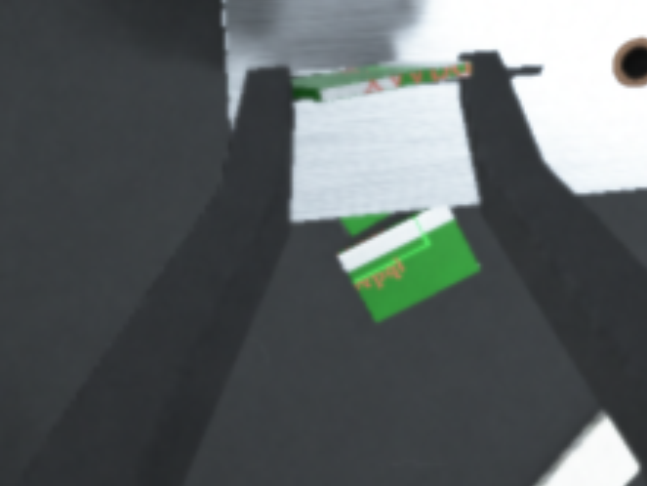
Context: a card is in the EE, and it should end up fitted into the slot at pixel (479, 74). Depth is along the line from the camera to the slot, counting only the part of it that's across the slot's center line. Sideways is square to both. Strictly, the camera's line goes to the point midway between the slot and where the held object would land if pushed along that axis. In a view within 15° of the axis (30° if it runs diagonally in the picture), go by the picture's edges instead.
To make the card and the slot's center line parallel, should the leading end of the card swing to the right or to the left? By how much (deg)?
Right, 17 deg
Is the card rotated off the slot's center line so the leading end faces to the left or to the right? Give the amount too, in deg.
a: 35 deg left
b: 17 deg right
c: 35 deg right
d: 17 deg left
d
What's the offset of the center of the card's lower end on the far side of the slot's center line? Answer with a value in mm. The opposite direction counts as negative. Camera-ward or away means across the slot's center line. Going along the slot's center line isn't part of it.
-12.7
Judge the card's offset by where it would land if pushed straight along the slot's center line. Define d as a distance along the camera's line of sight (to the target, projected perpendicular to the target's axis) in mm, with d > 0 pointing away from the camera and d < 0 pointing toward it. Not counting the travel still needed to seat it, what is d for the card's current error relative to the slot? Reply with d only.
-12.7
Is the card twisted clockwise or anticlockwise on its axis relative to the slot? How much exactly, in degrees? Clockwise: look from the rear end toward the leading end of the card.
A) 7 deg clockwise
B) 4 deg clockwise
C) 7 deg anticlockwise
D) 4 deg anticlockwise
D
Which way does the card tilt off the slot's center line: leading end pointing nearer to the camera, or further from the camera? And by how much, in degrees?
Further, 14 deg
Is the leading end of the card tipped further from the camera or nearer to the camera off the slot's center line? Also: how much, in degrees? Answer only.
Further, 14 deg
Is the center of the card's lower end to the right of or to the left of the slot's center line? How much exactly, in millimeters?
Left, 23.0 mm
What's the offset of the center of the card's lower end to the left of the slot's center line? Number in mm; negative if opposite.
+23.0
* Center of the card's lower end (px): (338, 76)
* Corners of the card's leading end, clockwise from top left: (270, 82), (401, 59), (403, 71), (272, 95)
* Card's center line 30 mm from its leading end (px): (393, 81)
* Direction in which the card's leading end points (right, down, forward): [-0.36, 0.05, 0.93]
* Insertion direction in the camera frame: [-0.20, -0.29, 0.94]
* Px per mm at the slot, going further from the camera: 5.0
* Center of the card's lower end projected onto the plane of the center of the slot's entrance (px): (336, 69)
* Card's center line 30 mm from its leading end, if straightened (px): (360, 150)
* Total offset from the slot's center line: 26.3 mm
